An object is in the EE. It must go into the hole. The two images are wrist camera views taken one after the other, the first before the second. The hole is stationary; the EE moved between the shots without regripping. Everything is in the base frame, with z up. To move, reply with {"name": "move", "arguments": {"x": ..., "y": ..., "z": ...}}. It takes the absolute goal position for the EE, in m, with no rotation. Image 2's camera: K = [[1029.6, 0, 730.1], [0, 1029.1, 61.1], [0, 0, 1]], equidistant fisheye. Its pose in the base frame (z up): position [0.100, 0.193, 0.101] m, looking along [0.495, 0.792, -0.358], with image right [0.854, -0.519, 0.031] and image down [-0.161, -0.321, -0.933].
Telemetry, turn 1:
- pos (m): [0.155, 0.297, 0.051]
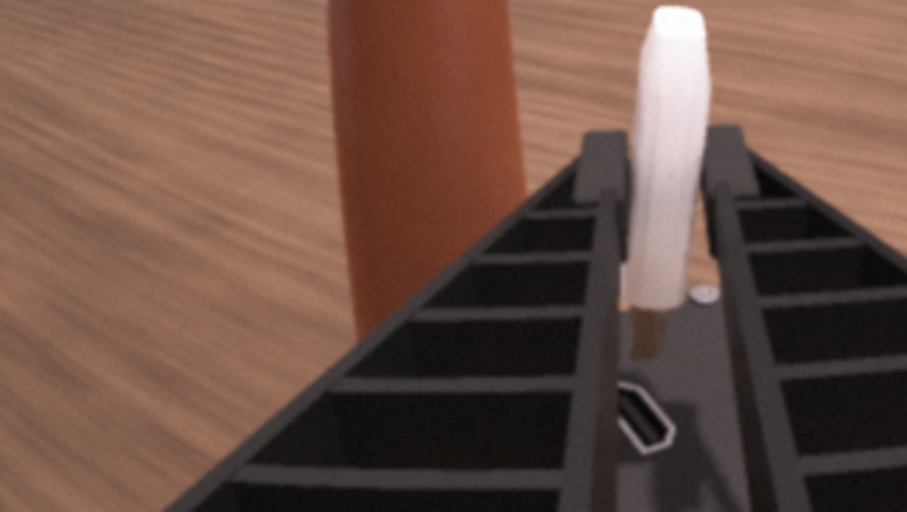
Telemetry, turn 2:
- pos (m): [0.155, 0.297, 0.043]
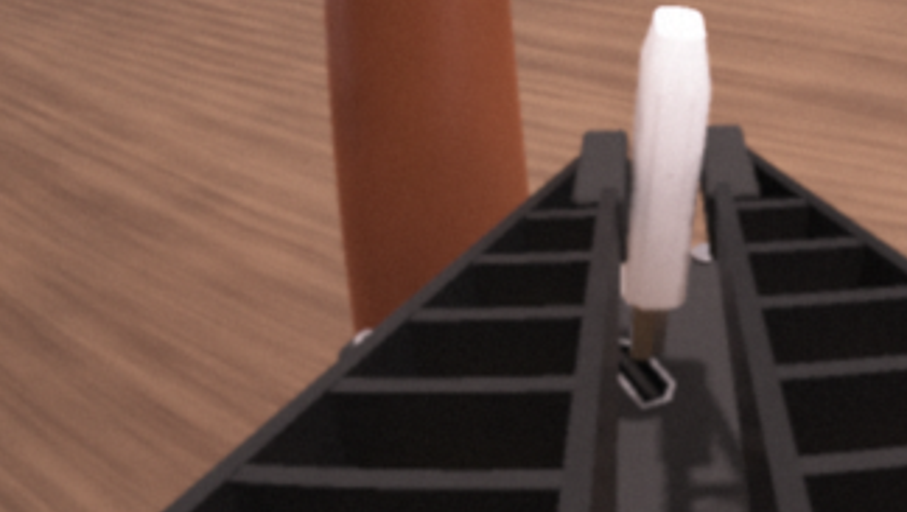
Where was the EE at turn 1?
[0.155, 0.297, 0.051]
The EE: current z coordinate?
0.043
